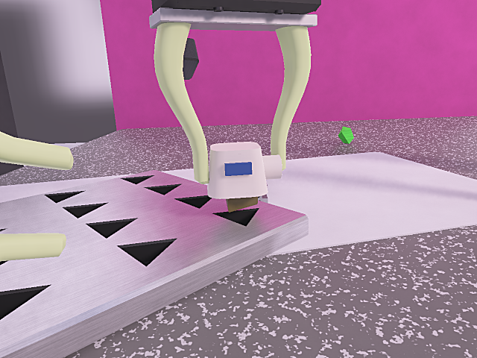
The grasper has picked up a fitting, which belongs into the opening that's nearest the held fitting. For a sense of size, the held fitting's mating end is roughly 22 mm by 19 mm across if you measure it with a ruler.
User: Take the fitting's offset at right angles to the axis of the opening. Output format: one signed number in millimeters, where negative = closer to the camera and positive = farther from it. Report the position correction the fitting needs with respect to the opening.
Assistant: -6.3

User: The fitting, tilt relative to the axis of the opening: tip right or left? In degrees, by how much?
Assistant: 0°

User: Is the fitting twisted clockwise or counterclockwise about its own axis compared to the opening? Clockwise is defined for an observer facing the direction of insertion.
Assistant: Clockwise

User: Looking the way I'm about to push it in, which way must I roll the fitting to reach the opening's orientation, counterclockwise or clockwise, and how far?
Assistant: Counterclockwise, 37°.

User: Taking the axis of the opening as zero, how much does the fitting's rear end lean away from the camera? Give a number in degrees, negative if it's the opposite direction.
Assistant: 0

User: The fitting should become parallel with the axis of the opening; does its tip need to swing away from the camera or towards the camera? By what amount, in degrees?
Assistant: 0°

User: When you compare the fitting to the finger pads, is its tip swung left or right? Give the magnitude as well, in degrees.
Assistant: 0°
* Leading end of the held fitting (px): (237, 205)
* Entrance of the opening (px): (239, 215)
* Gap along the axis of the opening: 3.9 mm
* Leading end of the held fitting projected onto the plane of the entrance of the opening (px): (237, 211)
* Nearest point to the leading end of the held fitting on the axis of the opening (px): (238, 209)
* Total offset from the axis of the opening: 6.4 mm
